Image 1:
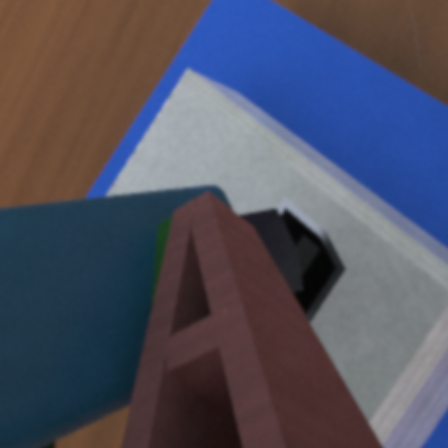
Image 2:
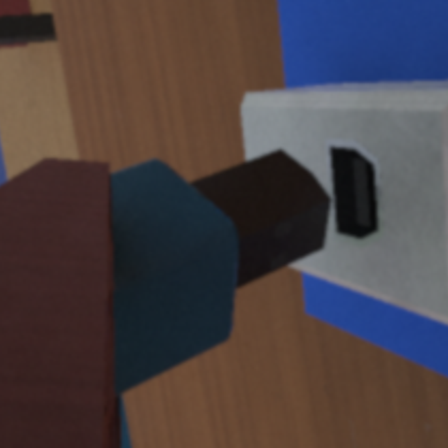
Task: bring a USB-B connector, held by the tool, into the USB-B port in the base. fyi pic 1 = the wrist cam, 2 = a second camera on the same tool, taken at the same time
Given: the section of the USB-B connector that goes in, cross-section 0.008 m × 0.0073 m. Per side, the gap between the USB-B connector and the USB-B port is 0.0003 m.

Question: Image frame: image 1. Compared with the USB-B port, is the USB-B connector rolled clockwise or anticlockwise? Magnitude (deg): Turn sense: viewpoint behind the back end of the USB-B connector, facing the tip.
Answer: Clockwise, 29 degrees

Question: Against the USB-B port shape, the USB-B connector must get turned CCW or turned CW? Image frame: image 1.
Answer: CCW

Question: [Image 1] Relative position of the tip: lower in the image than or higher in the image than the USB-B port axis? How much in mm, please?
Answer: 0.0 mm

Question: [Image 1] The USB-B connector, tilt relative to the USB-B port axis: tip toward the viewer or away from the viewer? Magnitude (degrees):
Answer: Away, 4 degrees

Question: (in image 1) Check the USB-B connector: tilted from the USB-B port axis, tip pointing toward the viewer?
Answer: No

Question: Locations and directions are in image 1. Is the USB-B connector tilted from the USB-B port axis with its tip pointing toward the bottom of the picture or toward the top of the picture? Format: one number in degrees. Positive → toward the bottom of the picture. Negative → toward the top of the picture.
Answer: -13

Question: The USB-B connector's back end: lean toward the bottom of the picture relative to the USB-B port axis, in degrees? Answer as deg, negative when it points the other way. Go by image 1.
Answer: 13
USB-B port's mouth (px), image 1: (290, 268)
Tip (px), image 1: (262, 262)
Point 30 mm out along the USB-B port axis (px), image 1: (86, 228)
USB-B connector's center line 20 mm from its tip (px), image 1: (133, 301)
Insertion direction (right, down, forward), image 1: [0.57, 0.33, 0.76]
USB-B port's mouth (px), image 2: (354, 193)
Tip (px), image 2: (304, 202)
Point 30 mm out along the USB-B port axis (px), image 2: (33, 249)
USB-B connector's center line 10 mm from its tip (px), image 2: (215, 240)
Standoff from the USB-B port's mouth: 5.4 mm
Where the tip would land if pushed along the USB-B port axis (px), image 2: (354, 194)
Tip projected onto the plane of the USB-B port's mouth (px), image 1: (289, 268)

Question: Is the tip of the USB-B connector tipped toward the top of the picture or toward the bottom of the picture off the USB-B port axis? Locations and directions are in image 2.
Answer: Up
